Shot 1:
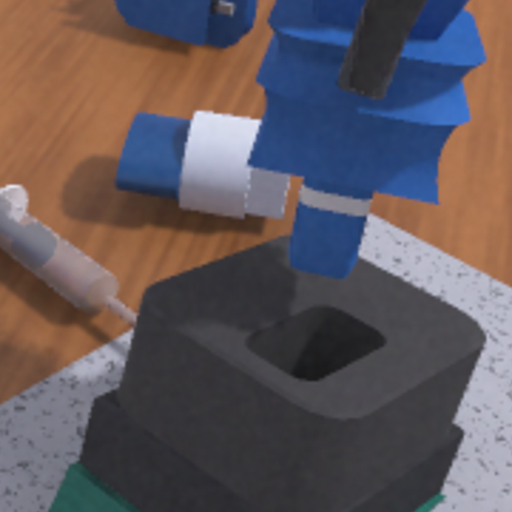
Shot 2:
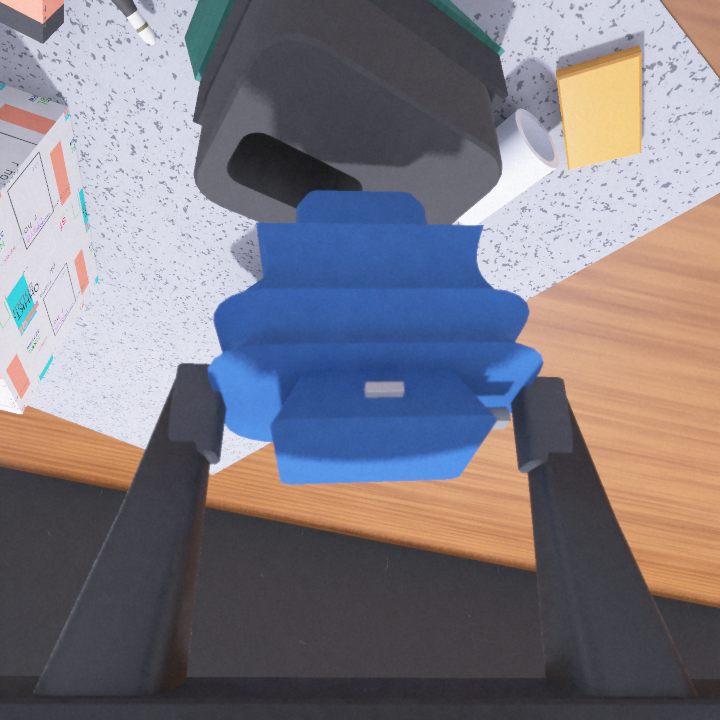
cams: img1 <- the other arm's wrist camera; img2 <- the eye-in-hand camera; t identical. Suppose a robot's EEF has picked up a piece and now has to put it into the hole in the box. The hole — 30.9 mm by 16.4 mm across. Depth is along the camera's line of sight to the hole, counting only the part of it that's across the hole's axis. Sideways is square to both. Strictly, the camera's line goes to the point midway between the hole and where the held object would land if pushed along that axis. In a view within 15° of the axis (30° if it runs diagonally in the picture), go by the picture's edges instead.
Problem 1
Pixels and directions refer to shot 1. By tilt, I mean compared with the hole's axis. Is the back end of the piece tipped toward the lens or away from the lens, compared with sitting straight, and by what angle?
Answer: Away from the lens, 1.6°
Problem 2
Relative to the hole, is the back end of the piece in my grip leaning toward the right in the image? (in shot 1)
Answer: No
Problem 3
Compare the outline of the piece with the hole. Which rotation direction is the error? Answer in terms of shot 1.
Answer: Counterclockwise
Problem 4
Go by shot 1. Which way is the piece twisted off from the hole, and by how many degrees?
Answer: Counterclockwise, 30.0°
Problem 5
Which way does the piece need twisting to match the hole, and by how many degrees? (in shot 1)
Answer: Clockwise, 30.0°
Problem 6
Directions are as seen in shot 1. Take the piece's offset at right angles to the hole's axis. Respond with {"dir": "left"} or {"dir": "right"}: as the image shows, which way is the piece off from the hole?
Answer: {"dir": "left"}
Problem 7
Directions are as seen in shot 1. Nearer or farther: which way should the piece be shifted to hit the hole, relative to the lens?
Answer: Nearer
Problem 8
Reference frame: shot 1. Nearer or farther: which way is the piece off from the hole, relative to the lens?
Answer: Farther
